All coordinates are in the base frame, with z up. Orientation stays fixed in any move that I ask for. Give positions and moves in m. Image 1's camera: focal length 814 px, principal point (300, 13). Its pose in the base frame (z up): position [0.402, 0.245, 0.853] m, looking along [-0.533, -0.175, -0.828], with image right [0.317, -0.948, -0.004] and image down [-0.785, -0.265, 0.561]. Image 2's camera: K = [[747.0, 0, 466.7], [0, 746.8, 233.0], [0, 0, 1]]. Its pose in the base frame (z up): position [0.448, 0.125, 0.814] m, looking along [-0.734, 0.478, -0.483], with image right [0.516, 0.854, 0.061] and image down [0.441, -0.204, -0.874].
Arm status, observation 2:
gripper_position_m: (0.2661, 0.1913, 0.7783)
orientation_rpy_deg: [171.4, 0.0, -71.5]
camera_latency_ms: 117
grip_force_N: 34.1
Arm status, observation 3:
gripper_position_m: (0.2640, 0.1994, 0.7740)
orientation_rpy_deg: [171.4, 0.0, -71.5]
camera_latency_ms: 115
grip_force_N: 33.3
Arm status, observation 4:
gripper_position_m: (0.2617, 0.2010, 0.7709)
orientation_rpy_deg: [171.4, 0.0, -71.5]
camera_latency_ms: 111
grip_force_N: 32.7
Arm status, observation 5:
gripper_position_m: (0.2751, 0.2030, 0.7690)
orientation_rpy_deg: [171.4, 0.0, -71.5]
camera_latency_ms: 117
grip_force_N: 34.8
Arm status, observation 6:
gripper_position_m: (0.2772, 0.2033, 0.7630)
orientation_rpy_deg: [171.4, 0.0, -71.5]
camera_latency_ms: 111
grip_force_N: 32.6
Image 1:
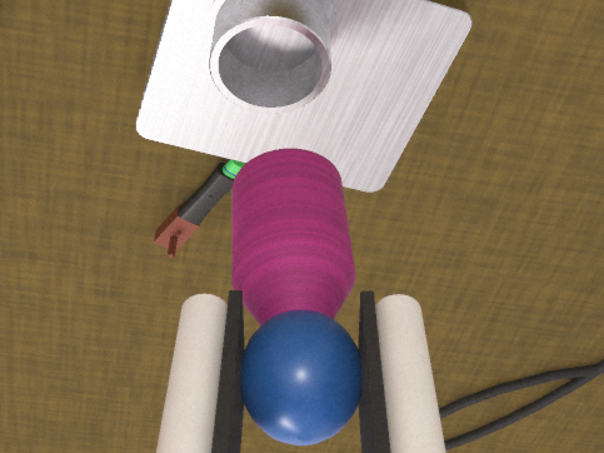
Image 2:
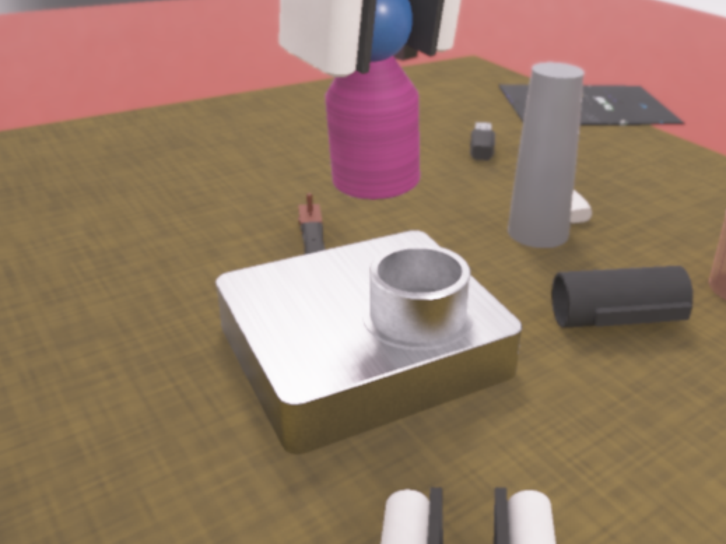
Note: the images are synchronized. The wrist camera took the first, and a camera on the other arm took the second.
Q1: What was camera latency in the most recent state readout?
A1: 111 ms

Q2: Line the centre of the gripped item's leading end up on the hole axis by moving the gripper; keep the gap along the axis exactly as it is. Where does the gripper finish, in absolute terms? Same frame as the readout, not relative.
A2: (0.2887, 0.2117, 0.7630)

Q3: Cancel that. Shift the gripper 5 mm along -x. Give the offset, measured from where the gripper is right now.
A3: (-0.0050, 0.0000, 0.0000)
